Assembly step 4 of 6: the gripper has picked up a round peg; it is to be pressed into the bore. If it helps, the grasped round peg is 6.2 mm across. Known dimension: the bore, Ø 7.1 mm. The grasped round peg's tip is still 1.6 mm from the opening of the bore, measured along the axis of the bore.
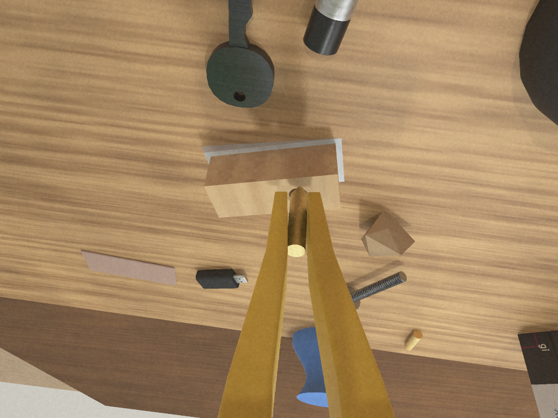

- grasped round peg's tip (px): (299,189)
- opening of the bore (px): (298,195)
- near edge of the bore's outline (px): (298,189)
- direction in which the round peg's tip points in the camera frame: [0.08, -0.71, 0.70]
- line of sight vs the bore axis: 49°
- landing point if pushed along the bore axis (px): (299,186)
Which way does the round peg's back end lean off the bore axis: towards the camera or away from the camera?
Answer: towards
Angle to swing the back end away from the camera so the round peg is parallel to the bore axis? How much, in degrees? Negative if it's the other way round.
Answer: 5
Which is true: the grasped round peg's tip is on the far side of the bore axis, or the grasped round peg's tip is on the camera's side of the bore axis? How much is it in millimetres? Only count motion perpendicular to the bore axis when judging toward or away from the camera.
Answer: camera's side, 5.4 mm
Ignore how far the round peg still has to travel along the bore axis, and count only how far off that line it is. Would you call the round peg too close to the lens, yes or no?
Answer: Yes
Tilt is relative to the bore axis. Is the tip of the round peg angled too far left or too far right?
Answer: Too far right
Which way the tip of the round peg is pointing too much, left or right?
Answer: It points too much to the right.
